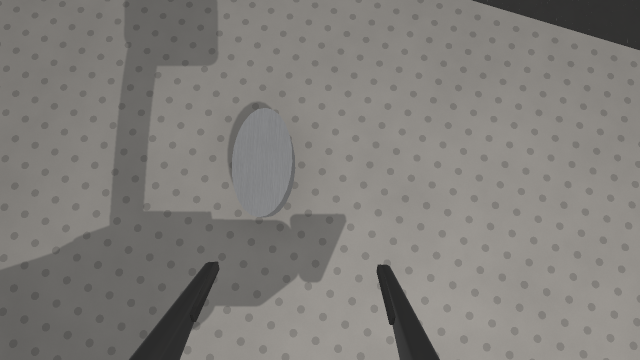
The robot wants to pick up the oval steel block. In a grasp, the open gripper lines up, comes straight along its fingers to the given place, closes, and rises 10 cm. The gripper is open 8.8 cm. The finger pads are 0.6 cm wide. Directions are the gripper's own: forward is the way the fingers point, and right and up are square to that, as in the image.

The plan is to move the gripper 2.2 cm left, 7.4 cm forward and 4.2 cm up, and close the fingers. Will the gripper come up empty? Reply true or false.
false
